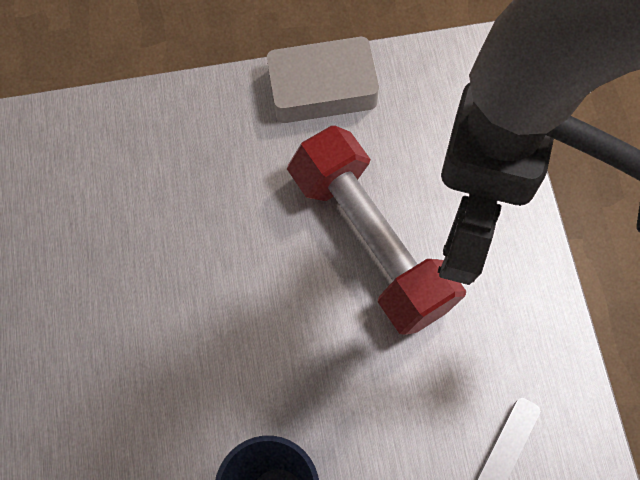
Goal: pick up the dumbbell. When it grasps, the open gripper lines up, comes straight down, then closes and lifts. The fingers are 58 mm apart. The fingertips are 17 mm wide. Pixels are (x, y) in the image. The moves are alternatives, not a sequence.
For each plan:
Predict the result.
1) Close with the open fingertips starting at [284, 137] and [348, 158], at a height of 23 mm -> A finger hits the dumbbell on the way in.
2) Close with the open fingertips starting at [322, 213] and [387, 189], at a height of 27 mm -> It swings in the fingers, since they grip too far from its center of mass.
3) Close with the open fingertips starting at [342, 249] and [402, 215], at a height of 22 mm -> It's held firmly, and lifts cleanly.
